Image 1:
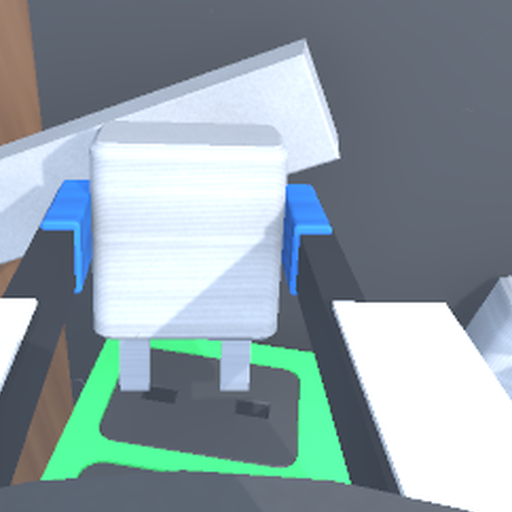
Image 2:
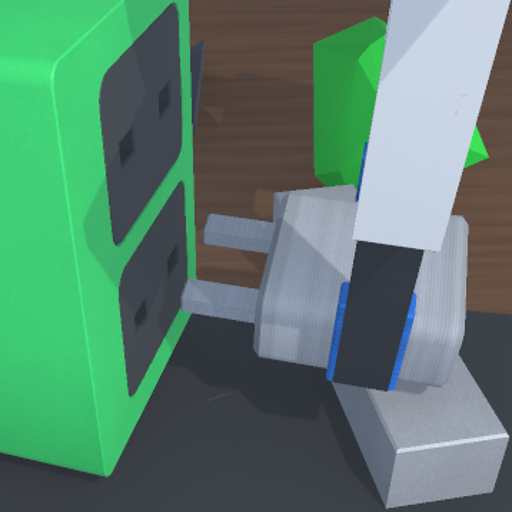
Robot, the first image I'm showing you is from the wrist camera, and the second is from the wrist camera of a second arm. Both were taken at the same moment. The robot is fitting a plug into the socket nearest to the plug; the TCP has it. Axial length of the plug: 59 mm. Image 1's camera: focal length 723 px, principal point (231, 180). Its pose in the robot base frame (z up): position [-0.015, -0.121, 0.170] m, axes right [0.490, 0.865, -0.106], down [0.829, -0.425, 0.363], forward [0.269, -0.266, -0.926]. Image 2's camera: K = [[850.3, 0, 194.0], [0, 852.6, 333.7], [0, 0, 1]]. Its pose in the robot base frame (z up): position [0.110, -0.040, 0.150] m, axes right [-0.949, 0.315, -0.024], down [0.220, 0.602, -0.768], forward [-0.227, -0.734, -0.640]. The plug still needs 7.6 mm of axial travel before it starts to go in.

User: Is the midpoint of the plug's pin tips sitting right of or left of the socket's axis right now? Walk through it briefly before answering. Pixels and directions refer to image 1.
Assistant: Tip at (184, 386), socket at (205, 400)
Gap along the axis ≈ 7.6 mm
Pushed straight in, it lands at (182, 413)
Its miss has a component of 22.3 px left
Scale that way ≈ 4.33 px/mm
Offset = 22.3 / 4.33 = 5.2 mm
Final answer: Left
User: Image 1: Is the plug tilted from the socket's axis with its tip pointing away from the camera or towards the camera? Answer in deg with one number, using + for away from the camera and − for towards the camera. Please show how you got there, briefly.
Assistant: If it were straight, the plug would be seen about 52° from end-on
It's seen about 55° from end-on
Its rear end leans 55 - 52 = 3° away from the camera, so its tip points towards the camera
Final answer: -3
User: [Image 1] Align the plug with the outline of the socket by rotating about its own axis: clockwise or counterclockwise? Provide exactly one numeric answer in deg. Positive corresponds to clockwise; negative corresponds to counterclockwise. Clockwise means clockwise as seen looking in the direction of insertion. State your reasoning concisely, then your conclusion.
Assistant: Across its tip, its midline runs from (121, 386) to (247, 386)
Matched to the socket, that would run from (122, 380) to (247, 392)
So it's rolled about 9° counterclockwise
Final answer: +9
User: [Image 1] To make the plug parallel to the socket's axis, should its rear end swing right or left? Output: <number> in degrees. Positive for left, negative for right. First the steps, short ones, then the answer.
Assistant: Tip at (184, 386)
50 mm back along its center line: (189, 174)
If it were straight, that would be at (205, 180)
The difference has a component of 17.8 px left
At about 5.02 px/mm, that's 17.8 / 5.02 = 3.5 mm
Its rear end leans asin(3.5 / 50) = 4° that way, so its tip points right
Final answer: -4
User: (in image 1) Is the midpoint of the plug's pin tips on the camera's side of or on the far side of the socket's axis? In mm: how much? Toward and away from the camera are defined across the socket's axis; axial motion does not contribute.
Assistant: 5.3 mm to the camera's side
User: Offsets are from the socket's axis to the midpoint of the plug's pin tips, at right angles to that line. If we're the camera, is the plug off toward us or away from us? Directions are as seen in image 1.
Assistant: toward us
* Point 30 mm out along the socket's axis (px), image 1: (218, 289)
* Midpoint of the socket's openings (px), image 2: (157, 287)
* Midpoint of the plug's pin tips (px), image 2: (194, 260)
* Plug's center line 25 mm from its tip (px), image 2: (303, 277)
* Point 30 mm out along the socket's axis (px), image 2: (285, 308)
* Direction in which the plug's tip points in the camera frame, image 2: [-0.97, -0.16, 0.16]
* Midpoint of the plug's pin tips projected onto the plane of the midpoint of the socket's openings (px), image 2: (163, 255)
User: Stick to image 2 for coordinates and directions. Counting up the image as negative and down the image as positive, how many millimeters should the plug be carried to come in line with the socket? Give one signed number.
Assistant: +7.4 mm
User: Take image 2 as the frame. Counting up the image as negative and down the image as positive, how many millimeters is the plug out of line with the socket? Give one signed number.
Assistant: -7.4 mm
